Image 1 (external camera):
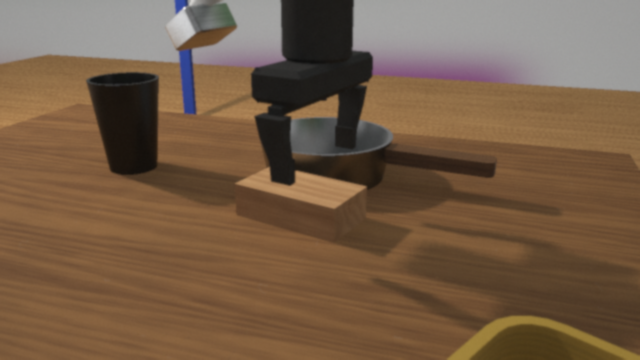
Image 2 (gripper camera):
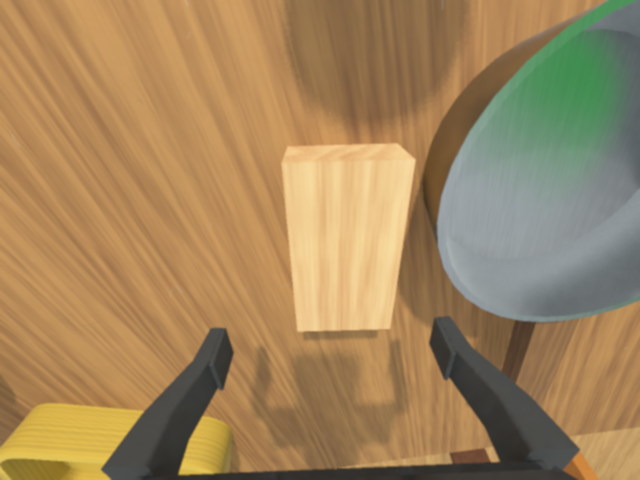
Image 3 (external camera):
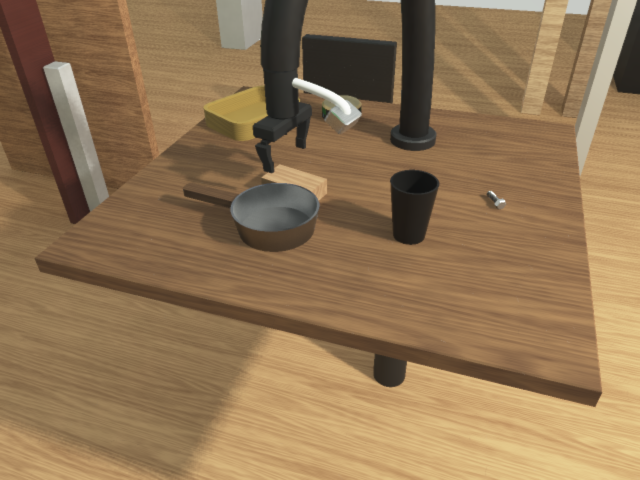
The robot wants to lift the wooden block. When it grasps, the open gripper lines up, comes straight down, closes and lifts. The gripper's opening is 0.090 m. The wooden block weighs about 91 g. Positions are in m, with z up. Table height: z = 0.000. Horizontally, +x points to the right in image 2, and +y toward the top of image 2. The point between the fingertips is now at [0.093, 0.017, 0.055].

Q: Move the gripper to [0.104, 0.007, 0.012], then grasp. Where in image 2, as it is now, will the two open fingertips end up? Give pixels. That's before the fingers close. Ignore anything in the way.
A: [269, 291] and [420, 283]

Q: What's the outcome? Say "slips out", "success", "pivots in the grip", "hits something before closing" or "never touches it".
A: success

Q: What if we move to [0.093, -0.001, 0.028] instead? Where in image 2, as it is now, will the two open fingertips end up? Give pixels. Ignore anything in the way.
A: [248, 321] and [407, 313]

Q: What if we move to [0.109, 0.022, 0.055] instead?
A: [263, 331] and [469, 321]
